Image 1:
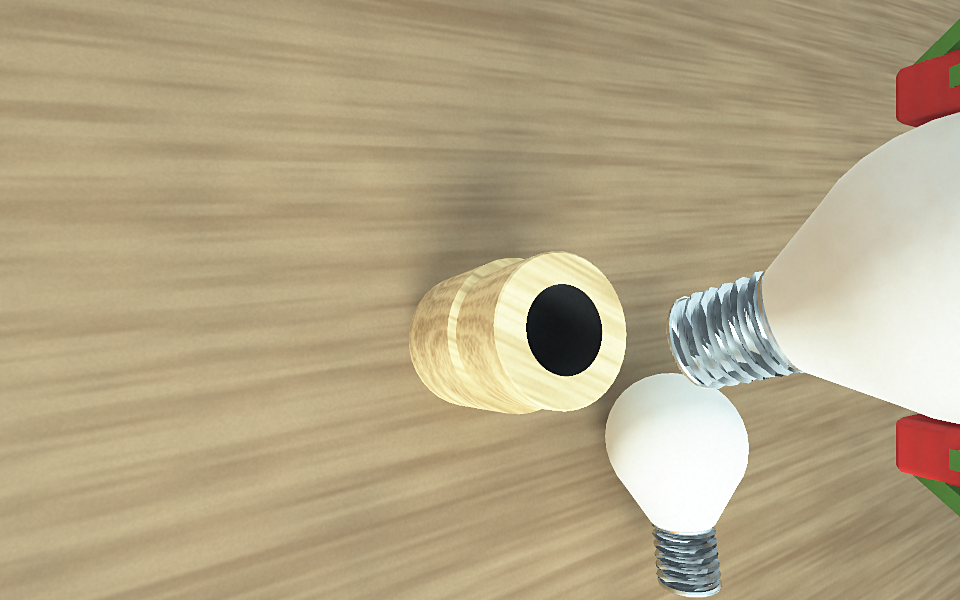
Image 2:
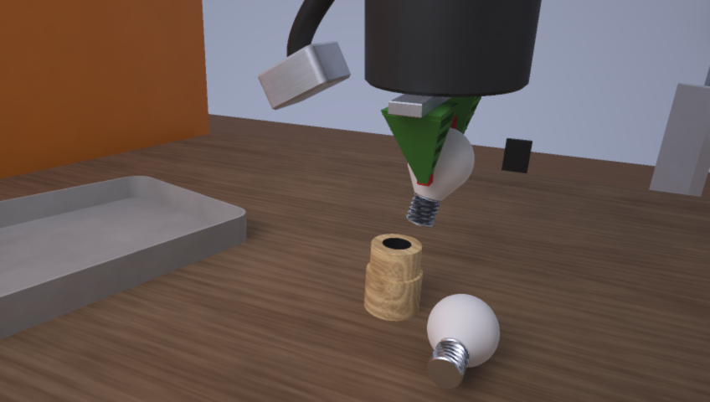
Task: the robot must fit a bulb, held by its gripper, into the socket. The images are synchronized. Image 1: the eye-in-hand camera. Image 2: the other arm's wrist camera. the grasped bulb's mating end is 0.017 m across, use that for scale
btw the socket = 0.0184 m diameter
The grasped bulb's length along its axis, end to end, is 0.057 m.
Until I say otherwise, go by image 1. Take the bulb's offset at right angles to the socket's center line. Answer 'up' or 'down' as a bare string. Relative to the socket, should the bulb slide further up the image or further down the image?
up

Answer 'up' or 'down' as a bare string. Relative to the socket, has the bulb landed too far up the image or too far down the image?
down

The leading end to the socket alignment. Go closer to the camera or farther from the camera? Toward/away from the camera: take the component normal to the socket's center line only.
closer

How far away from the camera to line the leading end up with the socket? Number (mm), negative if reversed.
-14.1

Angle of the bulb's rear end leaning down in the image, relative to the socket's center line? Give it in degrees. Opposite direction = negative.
-10.3

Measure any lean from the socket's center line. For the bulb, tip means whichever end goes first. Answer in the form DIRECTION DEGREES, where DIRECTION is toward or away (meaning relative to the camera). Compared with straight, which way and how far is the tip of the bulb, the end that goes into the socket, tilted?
toward 10.0

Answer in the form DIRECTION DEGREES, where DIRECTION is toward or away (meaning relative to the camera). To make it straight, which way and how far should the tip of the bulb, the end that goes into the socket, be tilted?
away 10.0

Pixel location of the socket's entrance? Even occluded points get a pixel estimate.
[565, 329]

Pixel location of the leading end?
[694, 343]

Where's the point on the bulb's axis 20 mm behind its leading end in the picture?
[814, 312]

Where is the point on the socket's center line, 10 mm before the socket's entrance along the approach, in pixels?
[598, 326]

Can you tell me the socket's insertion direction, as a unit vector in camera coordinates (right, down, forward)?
[-0.44, 0.12, 0.89]

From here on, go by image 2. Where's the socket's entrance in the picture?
[396, 243]

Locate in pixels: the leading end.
[419, 222]

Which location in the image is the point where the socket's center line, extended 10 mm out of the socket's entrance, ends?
[398, 228]

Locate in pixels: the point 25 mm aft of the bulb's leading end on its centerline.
[432, 182]

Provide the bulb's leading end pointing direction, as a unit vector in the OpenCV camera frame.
[-0.28, 0.93, 0.22]

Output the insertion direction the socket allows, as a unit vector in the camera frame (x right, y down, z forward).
[-0.05, 0.95, 0.32]

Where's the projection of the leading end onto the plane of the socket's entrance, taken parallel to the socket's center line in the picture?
[416, 251]

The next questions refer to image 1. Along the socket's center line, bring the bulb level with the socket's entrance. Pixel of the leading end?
[622, 346]

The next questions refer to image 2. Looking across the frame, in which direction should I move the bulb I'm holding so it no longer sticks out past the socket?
To the left.

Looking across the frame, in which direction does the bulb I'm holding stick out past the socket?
To the right.

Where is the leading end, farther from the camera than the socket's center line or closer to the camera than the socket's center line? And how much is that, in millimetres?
8.3 mm closer

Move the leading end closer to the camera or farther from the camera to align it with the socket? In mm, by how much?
8.3 mm farther
